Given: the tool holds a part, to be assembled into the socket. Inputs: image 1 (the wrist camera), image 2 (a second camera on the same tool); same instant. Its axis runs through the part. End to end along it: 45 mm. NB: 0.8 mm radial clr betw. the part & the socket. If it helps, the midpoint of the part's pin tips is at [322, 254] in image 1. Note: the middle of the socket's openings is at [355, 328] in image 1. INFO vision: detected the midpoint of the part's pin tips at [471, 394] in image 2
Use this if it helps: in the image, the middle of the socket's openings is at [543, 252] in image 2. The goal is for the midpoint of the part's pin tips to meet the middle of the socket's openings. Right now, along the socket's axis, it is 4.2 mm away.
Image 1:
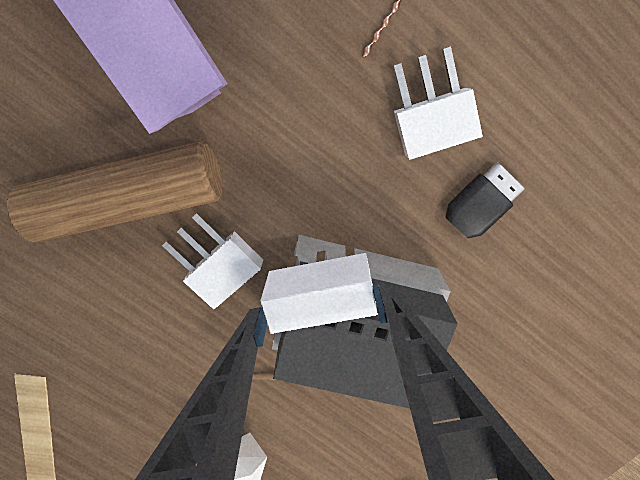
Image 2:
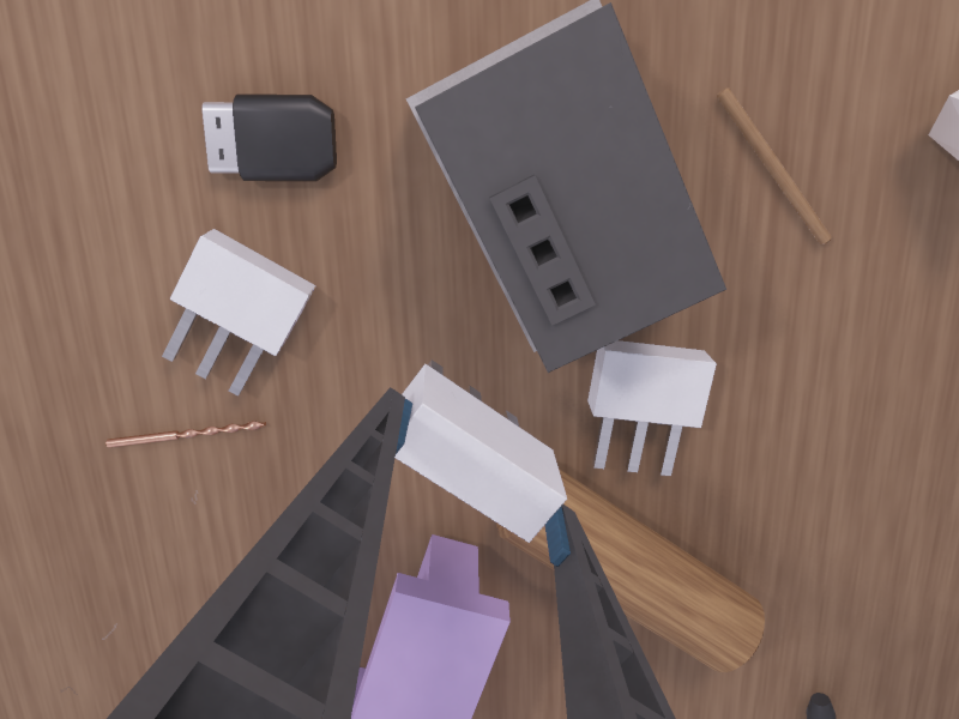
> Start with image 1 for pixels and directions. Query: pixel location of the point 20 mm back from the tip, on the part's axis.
[320, 275]

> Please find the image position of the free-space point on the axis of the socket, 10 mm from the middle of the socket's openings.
[357, 340]

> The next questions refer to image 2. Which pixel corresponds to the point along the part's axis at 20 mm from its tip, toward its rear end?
[473, 426]

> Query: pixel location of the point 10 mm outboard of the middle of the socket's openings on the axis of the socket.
[547, 261]

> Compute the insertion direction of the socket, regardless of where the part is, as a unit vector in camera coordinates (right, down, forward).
[-0.01, -0.33, 0.94]

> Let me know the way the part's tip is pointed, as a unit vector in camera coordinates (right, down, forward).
[-0.04, -0.33, 0.94]

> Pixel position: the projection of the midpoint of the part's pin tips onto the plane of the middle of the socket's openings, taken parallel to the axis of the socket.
[470, 388]

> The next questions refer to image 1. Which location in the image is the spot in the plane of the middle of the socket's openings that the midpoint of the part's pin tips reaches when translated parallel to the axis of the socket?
[322, 251]

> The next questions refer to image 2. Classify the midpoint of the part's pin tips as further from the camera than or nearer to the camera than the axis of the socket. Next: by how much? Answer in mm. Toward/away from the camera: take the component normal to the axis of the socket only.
32.7 mm further

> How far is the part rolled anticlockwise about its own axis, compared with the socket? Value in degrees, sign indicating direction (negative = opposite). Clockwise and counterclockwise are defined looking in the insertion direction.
26.6

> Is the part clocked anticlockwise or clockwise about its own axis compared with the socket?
Anticlockwise

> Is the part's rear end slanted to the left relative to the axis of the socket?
No

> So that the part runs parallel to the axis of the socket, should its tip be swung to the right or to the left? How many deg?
1.6° right

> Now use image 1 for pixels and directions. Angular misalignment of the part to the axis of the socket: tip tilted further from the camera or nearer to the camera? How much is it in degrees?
1.2° nearer

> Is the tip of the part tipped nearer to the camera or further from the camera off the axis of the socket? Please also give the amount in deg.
1.2° nearer
